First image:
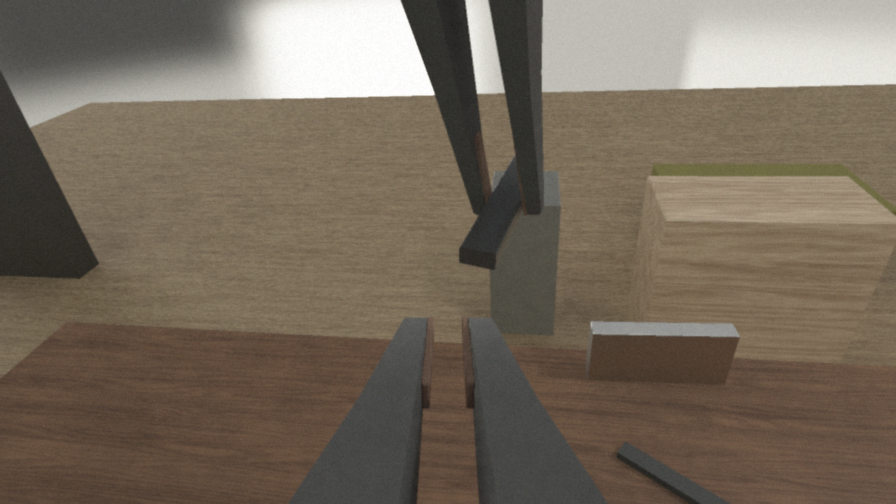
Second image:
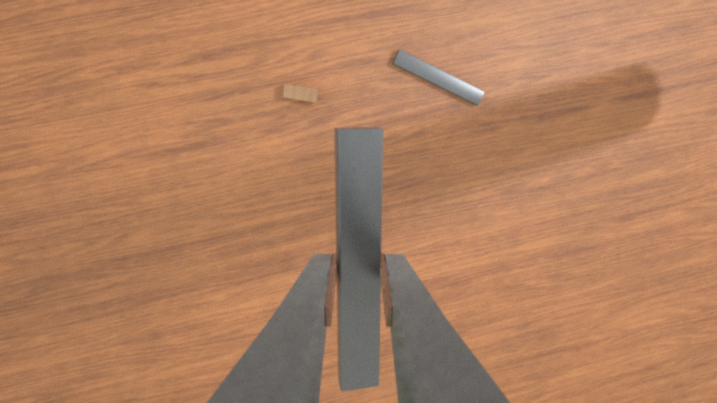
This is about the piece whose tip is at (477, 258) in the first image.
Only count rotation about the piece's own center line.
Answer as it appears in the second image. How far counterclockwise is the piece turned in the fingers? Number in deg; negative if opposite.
12.0
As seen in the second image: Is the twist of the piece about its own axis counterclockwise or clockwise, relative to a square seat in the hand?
Counterclockwise
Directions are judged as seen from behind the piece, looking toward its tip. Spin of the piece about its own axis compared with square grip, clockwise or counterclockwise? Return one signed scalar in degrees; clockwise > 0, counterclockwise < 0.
-12.0
